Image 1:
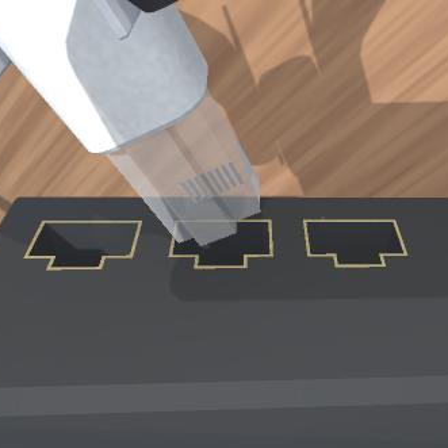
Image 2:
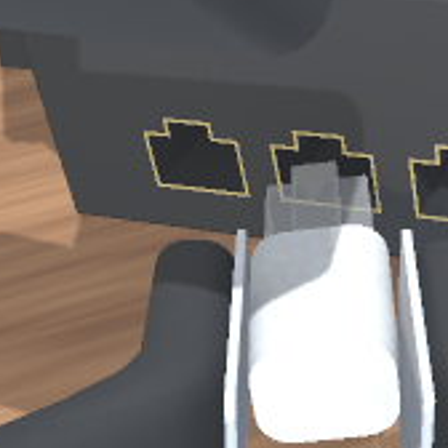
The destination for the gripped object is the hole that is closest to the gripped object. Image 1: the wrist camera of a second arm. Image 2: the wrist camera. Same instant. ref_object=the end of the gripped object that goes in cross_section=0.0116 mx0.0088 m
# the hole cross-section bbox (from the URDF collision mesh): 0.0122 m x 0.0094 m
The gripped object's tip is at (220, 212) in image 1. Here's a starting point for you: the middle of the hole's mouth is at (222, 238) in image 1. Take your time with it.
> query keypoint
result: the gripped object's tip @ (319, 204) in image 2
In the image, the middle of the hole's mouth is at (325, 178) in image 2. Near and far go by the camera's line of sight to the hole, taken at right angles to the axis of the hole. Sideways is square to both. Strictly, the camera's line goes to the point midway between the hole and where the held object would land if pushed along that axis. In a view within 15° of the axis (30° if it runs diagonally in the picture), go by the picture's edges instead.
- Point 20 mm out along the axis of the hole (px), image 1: (209, 76)
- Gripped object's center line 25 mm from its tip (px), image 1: (85, 15)
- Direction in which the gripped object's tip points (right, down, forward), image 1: [0.38, 0.55, 0.74]
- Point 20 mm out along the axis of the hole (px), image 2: (251, 281)
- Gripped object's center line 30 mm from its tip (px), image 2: (324, 353)
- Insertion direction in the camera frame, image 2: [0.41, -0.61, 0.68]
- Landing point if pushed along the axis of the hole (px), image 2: (329, 191)
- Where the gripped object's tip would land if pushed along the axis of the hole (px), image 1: (221, 230)
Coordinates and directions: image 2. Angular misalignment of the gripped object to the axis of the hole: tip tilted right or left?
Left
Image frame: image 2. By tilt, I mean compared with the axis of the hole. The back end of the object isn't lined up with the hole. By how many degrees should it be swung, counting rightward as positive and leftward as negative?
-17°
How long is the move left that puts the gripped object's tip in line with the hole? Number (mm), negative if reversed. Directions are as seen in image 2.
1.2
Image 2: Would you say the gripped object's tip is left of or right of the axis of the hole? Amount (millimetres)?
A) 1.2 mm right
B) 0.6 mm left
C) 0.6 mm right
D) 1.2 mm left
A
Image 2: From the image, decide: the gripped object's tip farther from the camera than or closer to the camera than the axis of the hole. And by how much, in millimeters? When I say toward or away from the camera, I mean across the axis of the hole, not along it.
Farther, 1.3 mm
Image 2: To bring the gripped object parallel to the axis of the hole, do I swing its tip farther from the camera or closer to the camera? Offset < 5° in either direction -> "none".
Closer
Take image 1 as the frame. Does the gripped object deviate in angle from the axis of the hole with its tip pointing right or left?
Right
